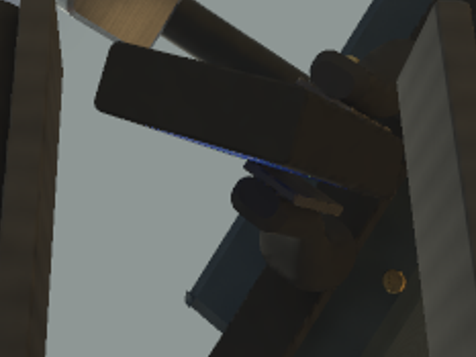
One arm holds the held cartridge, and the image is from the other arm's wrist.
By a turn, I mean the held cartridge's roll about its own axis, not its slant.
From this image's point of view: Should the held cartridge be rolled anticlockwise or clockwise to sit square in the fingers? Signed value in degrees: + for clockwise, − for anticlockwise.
18
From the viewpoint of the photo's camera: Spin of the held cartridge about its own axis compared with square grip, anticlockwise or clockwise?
anticlockwise
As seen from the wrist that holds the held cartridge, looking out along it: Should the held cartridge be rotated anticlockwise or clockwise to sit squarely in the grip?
anticlockwise
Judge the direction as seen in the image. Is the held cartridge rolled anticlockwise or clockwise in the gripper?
anticlockwise
